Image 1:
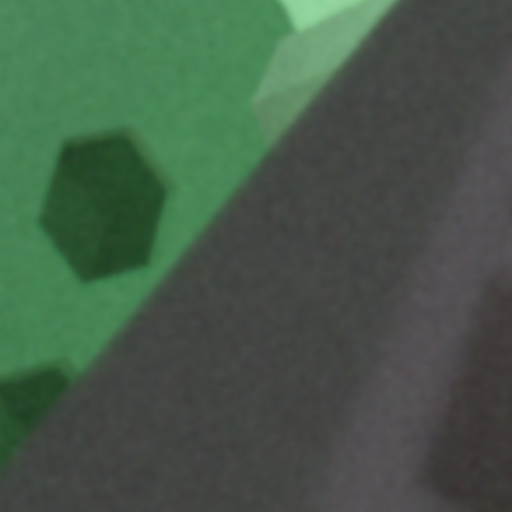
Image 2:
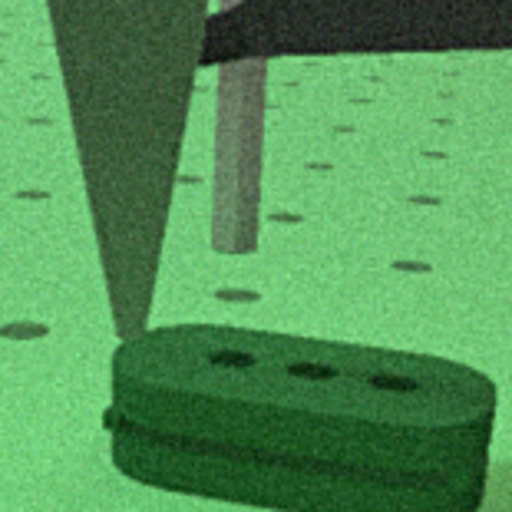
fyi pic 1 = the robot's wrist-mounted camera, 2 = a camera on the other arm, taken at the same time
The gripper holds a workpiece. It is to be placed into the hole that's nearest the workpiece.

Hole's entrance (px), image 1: [109, 205]
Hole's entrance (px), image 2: [233, 357]
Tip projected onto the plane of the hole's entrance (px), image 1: [126, 193]
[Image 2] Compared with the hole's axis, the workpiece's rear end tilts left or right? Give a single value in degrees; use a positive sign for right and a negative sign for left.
0
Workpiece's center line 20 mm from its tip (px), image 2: [239, 132]
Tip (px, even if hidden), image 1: [308, 112]
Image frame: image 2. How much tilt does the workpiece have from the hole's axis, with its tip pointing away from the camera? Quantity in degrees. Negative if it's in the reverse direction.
0
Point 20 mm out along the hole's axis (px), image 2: [238, 248]
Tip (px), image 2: [234, 248]
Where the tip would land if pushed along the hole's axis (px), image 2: [229, 354]
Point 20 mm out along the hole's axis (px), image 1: [295, 122]
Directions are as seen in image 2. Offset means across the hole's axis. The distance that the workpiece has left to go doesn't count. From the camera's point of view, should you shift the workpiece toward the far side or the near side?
The near side
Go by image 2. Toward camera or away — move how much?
1.3 mm toward the camera.
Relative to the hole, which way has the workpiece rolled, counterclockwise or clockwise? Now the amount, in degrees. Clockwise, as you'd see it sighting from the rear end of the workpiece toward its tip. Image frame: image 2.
13° clockwise
